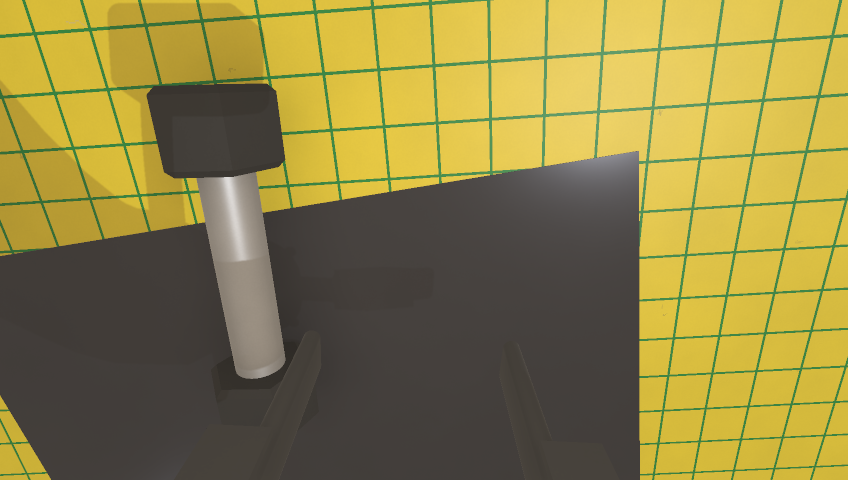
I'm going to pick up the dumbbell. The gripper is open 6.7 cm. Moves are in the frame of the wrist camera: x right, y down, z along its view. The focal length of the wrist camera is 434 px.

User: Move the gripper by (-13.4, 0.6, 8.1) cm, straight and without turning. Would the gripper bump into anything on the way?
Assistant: Yes
